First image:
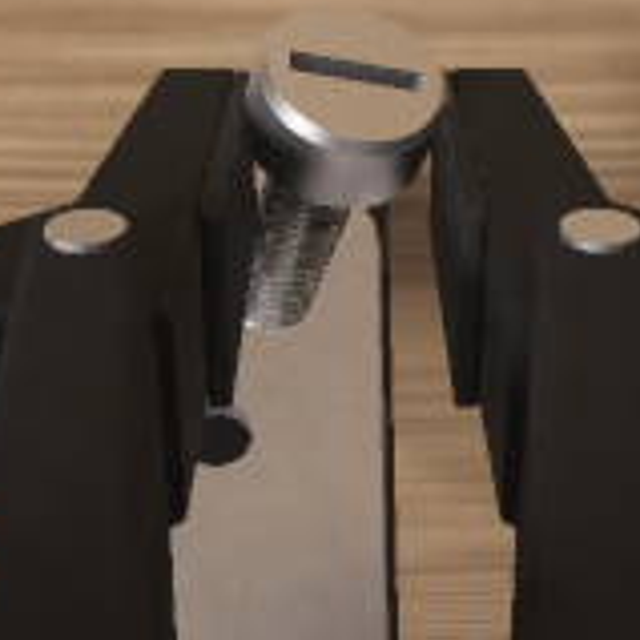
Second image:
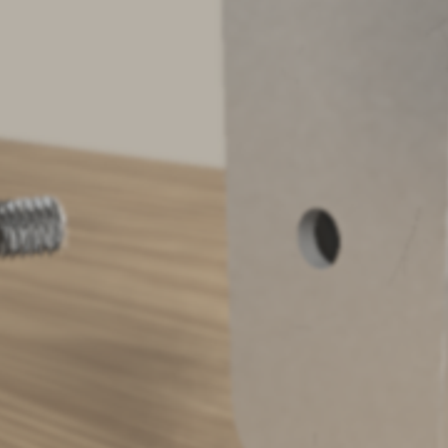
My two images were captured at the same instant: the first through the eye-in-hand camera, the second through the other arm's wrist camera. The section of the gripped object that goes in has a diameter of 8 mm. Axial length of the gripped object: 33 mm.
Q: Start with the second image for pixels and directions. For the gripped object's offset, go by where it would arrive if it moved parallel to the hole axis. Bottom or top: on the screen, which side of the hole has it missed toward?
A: top
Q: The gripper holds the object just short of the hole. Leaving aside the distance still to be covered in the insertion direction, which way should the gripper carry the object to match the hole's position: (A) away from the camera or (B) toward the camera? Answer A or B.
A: B
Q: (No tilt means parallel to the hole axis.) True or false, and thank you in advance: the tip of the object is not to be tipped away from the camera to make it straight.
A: False
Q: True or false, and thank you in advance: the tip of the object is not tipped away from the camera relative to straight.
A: True
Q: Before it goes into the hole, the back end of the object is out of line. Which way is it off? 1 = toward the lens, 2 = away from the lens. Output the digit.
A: 2
